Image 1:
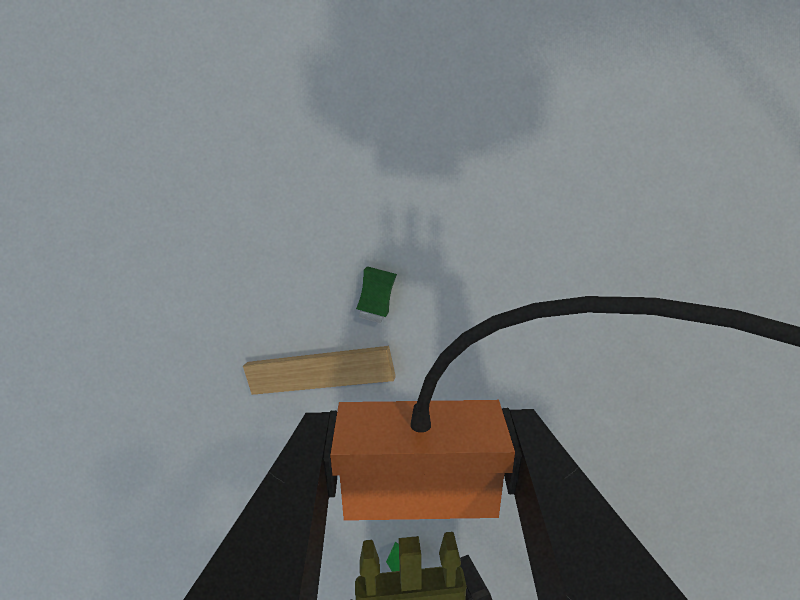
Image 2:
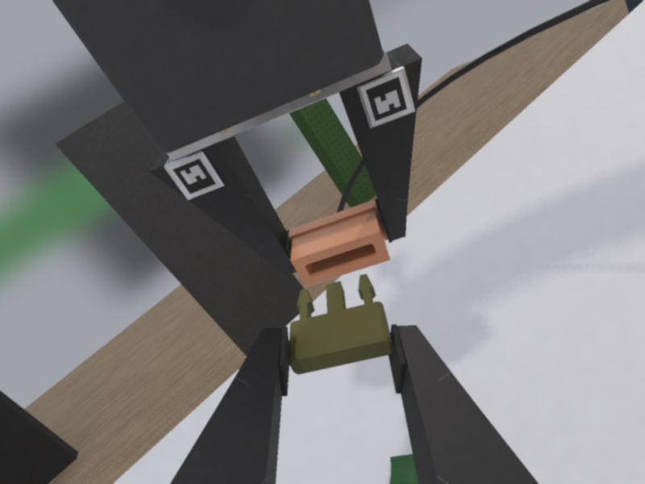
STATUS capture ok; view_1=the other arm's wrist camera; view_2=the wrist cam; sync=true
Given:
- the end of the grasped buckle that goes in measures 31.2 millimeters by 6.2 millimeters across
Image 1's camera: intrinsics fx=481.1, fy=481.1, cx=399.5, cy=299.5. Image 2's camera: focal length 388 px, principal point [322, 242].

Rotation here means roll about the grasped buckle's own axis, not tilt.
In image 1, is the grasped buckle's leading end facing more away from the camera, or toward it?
toward
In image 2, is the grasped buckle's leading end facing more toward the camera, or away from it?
away
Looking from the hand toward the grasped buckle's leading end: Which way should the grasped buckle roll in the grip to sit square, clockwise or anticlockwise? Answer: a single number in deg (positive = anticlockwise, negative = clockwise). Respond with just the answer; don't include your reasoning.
-16
